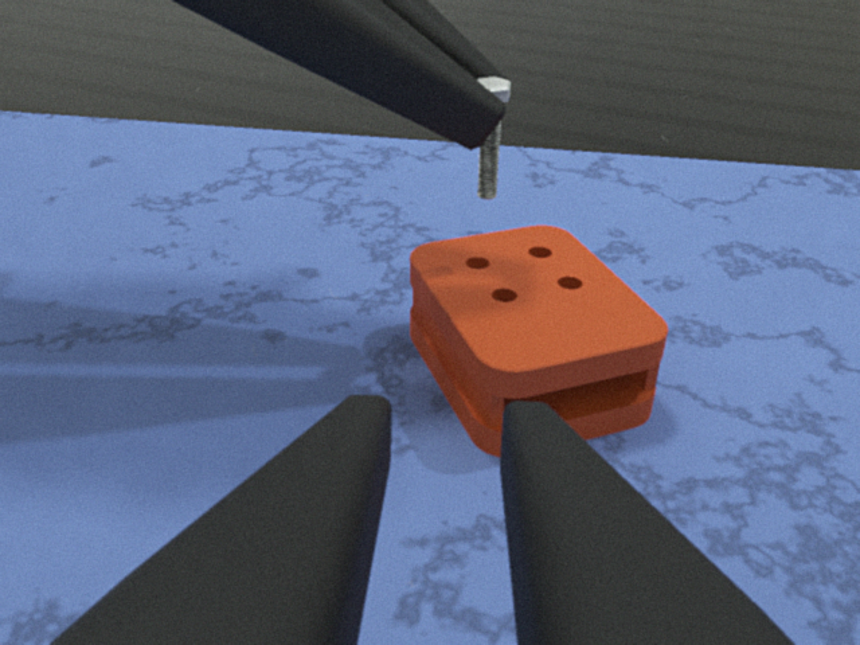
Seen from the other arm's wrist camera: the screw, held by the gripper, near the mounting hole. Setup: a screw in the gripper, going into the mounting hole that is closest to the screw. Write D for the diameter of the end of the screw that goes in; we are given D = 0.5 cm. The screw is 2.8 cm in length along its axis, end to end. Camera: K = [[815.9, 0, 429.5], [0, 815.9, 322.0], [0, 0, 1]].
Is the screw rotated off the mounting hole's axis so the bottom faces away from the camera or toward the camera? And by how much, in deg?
Away, 2.1°
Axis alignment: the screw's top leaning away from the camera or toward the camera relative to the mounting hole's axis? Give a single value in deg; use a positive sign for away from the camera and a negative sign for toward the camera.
-2.1
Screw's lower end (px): (486, 195)
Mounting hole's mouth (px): (477, 263)
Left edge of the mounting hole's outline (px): (465, 262)
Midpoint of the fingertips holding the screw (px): (495, 118)
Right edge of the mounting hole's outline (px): (489, 263)
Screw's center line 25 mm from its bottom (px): (491, 96)
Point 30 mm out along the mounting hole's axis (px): (482, 153)
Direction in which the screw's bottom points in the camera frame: [-0.01, 0.81, 0.58]
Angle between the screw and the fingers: 56.8°
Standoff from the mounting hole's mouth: 19.2 mm
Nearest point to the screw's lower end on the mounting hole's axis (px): (480, 195)
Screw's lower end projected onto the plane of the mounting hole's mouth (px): (483, 263)
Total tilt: 2.1°
